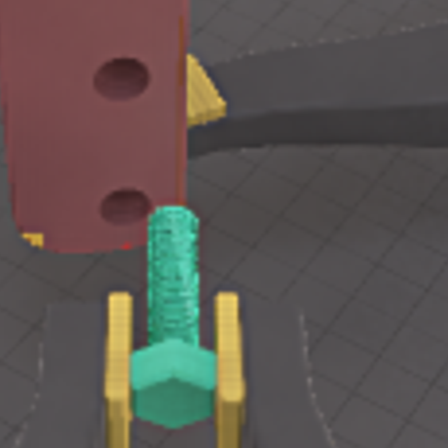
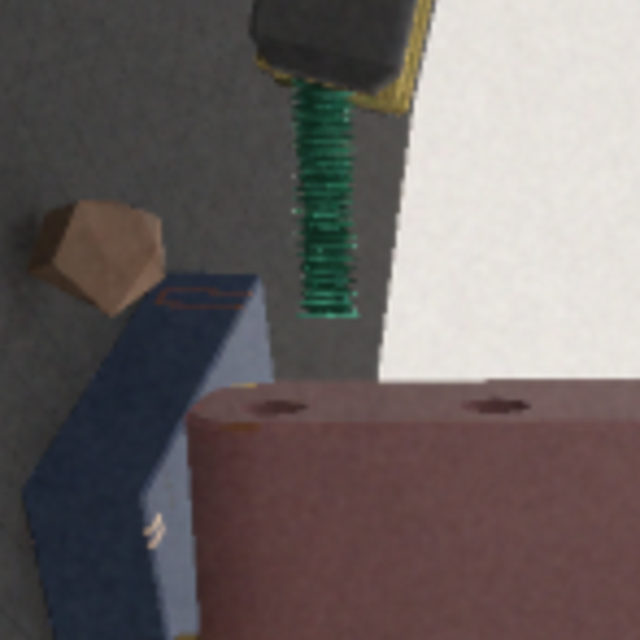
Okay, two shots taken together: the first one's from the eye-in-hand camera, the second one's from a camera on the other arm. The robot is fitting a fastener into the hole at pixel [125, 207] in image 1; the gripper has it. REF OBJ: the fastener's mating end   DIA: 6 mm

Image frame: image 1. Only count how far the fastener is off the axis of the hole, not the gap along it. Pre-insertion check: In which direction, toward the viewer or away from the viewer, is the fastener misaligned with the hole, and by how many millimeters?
Toward the viewer, 5.5 mm

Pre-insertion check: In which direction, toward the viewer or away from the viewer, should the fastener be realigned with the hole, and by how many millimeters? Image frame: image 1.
Away from the viewer, 5.5 mm

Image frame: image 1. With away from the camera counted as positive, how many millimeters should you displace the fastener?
5.5 mm

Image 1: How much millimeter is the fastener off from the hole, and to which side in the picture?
5.6 mm to the right

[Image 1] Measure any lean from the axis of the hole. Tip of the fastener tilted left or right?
Right

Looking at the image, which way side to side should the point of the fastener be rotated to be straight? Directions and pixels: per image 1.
Left
